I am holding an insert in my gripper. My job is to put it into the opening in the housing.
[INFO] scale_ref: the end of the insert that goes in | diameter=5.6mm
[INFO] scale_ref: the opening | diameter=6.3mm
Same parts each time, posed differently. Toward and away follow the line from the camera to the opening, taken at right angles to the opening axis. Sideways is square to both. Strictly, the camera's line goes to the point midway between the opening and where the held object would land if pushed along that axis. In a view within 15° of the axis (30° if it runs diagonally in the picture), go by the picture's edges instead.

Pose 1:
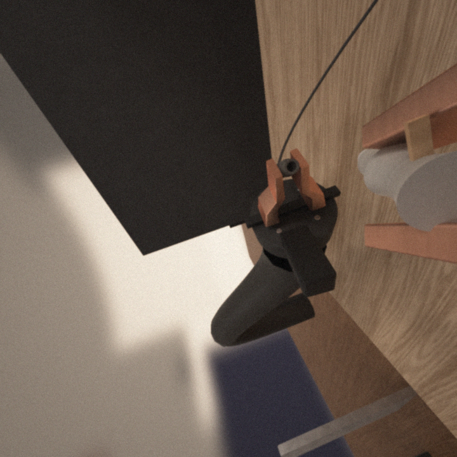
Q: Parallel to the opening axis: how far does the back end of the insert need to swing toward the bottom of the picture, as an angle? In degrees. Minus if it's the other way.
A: -10
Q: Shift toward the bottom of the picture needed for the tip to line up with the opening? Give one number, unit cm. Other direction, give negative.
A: -0.41
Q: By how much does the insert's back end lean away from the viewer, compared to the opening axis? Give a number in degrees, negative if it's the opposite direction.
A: -19

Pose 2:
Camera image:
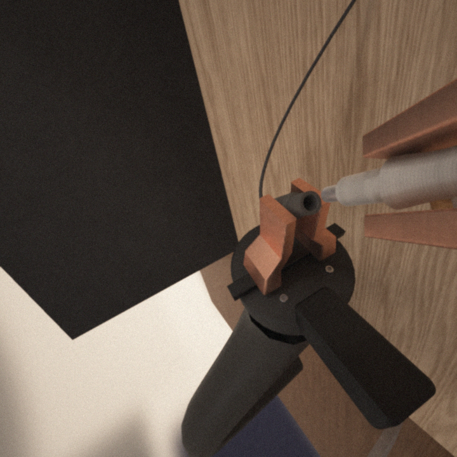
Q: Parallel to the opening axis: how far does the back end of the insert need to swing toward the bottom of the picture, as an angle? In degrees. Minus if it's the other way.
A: -3
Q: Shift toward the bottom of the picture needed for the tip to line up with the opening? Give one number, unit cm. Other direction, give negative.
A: 0.16
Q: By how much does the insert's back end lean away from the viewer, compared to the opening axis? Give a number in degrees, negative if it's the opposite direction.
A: 0

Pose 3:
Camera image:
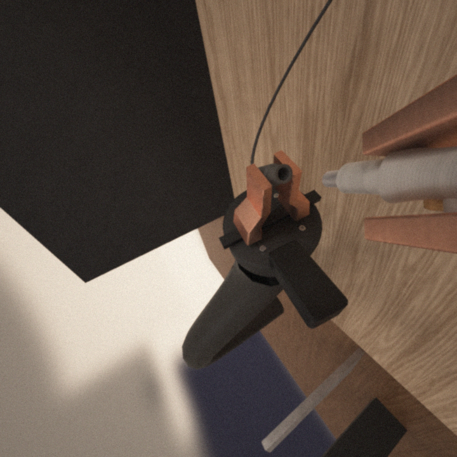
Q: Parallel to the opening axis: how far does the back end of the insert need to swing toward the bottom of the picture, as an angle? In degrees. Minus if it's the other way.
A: 0
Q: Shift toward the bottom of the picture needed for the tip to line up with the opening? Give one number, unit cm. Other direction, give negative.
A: -0.36
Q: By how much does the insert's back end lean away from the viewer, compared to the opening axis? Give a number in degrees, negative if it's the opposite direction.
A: 0

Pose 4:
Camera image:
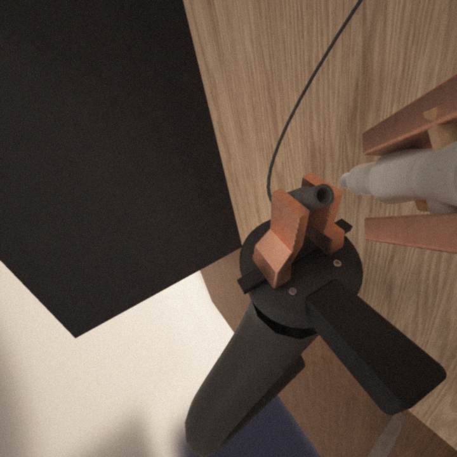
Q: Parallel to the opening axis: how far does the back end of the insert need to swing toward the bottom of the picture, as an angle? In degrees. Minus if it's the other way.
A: -7
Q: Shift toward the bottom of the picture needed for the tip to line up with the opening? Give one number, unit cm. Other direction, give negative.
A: 0.31
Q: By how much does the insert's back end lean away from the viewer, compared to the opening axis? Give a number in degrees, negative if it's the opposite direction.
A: -21

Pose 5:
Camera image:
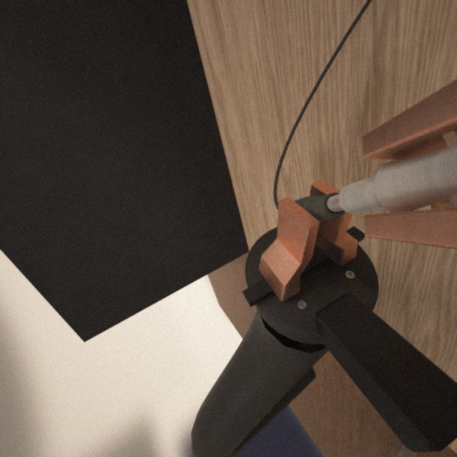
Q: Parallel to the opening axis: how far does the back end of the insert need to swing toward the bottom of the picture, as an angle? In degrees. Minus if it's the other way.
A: 3
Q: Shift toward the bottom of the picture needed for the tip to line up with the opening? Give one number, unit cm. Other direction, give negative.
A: 0.05
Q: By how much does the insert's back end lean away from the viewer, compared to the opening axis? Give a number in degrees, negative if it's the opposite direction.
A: -3

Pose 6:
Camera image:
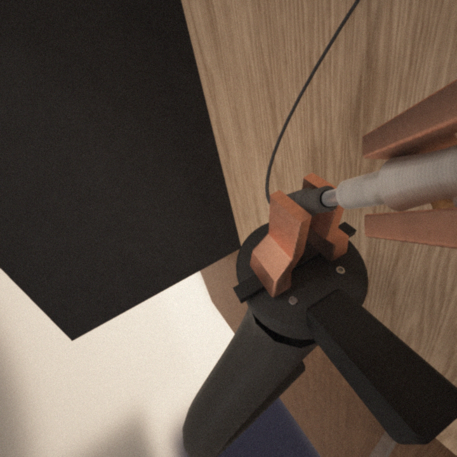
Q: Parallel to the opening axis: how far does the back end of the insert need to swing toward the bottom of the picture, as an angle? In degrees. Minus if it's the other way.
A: 0
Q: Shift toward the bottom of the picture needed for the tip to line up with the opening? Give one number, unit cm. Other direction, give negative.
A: 0.00
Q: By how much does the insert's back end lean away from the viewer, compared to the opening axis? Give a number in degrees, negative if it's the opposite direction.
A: 0

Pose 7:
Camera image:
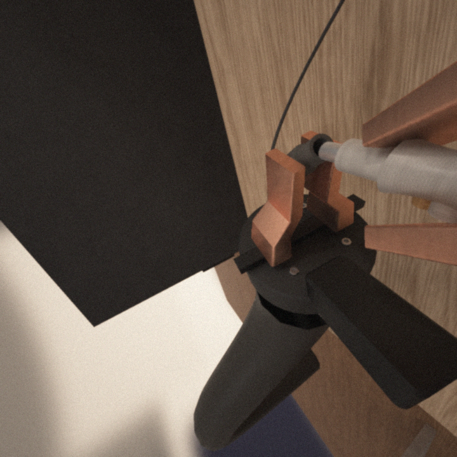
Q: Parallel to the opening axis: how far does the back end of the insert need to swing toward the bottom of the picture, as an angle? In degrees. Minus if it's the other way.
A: -33
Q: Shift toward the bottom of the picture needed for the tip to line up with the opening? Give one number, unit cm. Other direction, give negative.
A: -0.15

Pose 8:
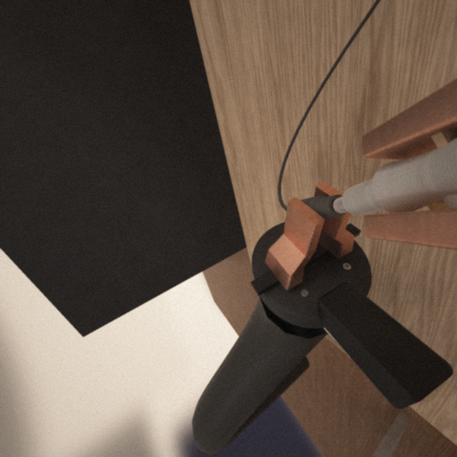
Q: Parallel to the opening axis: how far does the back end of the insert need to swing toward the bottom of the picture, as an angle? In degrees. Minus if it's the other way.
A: 6
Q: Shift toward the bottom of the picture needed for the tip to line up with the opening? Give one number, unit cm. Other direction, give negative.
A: -0.02
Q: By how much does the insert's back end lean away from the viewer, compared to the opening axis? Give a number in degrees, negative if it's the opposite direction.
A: -11
